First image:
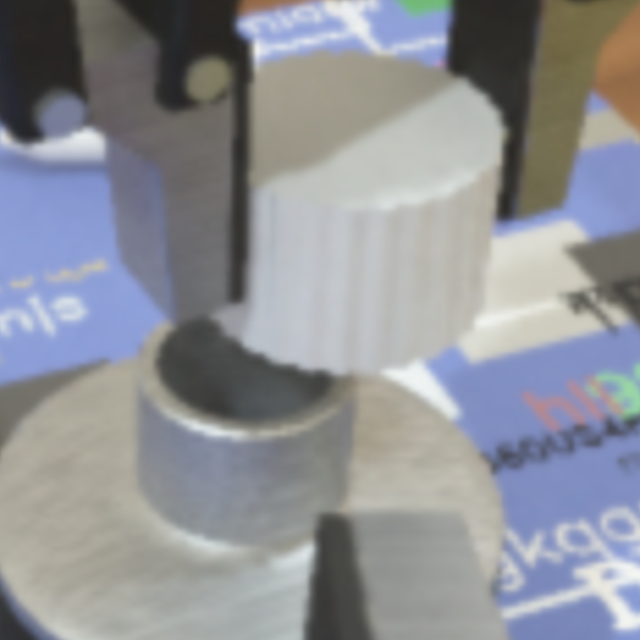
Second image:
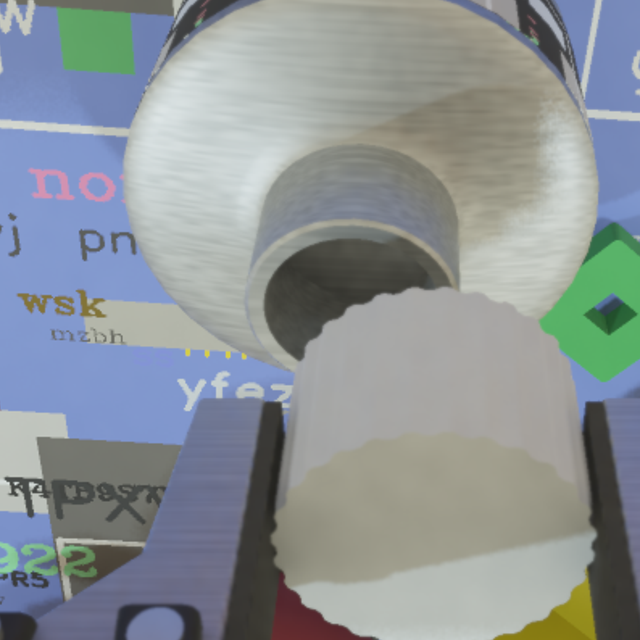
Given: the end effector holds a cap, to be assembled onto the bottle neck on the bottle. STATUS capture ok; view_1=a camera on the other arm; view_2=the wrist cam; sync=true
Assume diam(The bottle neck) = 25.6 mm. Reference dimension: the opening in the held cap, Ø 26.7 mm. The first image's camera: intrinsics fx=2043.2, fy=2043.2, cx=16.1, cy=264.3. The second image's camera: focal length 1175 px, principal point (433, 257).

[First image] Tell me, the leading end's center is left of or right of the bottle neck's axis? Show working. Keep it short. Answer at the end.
Leading end at (341, 285), bottle neck at (246, 362)
Gap along the axis ≈ 10.7 mm
Pushed straight on, it lands at (336, 359)
Its miss has a component of 89.8 px right
Scale that way ≈ 8.72 px/mm
Offset = 89.8 / 8.72 = 10.3 mm
Answer: Right
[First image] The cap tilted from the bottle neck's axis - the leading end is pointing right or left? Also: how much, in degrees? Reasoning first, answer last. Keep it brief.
Leading end at (341, 285)
20 mm back along its center line: (350, 135)
If it were straight, that would be at (350, 135)
The difference has a component of 0.0 px left
At about 9.48 px/mm, that's 0.0 / 9.48 = 0.0 mm
Its tail end leans asin(0.0 / 20) = 0° that way
Answer: 0°
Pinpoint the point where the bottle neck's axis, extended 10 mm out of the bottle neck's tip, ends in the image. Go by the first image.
(248, 293)
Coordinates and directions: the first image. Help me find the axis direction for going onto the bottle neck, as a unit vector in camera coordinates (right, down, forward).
[0.04, 0.81, 0.59]
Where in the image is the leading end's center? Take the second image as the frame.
(433, 398)
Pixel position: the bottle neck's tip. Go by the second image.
(352, 310)
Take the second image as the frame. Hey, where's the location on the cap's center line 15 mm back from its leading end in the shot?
(433, 499)
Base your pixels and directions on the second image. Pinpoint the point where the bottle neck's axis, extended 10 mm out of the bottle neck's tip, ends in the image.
(347, 367)
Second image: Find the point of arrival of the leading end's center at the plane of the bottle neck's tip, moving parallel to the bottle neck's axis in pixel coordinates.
(433, 337)
